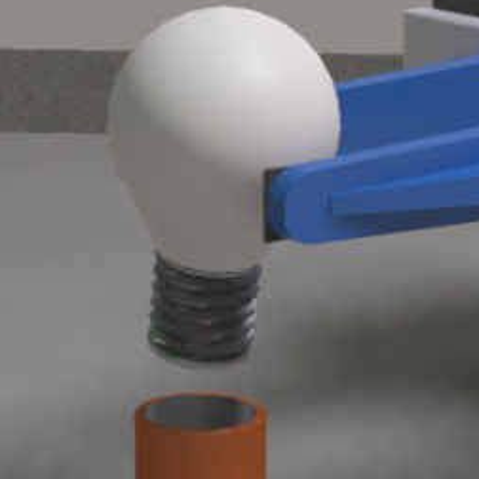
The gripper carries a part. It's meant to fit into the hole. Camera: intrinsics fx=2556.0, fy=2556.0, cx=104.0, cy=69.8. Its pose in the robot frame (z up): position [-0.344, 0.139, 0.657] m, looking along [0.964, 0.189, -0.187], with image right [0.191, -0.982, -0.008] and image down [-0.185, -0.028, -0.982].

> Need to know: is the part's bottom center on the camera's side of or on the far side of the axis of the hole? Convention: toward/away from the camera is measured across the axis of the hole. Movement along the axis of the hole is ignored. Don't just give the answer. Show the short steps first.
Bottom at [198, 347], hole at [200, 411]
Gap along the axis ≈ 12.3 mm
Pushed straight in, it lands at [199, 422]
Its miss has a component of 10.4 px towards the camera
Scale that way ≈ 2.02 px/mm
Offset = 10.4 / 2.02 = 5.1 mm
So: Camera's side

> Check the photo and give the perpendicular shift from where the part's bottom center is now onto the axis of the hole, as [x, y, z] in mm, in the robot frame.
[5.1, 0.6, 0.0]

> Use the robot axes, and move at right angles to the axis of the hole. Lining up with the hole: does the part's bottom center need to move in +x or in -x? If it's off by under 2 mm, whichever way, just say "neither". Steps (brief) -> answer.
Move right ≈ 0.2 mm, along [0.16, -0.99, 0.00]
Move away from the camera ≈ 5.1 mm, along [0.99, 0.16, 0.00]
x: 0.2 × 0.16 + 5.1 × 0.99 = 5.1 mm
So: +x

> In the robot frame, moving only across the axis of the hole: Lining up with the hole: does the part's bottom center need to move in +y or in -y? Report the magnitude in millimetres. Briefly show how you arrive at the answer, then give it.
Move right ≈ 0.2 mm, along [0.16, -0.99, 0.00]
Move away from the camera ≈ 5.1 mm, along [0.99, 0.16, 0.00]
y: 0.2 × -0.99 + 5.1 × 0.16 = 0.6 mm
So: +y, 0.6 mm

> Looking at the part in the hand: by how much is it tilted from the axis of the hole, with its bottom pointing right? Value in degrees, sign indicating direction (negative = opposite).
-6

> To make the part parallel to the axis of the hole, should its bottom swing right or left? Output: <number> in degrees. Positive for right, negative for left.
6

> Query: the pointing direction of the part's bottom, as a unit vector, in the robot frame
[0.14, 0.12, -0.98]

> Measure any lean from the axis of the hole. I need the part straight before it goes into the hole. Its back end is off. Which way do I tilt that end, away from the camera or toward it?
Away from the camera.

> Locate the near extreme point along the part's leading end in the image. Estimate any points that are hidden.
[198, 369]

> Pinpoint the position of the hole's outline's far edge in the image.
[200, 394]

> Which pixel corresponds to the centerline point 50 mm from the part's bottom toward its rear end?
[231, 48]

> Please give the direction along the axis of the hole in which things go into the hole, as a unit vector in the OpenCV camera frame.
[0.01, 0.98, 0.19]

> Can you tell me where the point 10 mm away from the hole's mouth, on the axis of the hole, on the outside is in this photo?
[200, 351]

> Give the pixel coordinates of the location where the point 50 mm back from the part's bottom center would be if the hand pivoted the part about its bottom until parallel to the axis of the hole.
[198, 33]
